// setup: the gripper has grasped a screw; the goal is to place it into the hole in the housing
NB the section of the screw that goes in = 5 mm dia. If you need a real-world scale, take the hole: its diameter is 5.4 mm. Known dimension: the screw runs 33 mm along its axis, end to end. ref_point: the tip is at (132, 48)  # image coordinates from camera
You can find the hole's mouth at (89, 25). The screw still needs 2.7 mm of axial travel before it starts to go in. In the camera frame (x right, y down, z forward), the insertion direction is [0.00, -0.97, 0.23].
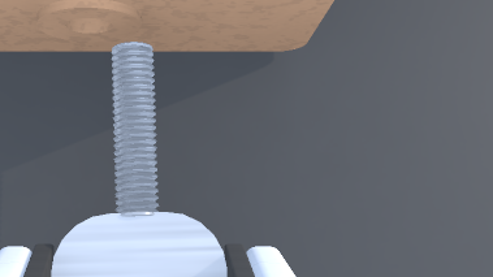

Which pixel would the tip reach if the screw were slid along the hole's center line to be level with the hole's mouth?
(132, 26)

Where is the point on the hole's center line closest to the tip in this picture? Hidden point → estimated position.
(88, 47)

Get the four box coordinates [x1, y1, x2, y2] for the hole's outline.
[65, 18, 112, 33]

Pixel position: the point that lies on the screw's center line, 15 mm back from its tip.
(136, 175)

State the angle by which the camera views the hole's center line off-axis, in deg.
71

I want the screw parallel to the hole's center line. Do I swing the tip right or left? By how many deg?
2° right

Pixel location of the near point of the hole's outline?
(88, 18)

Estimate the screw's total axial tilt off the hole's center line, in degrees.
2
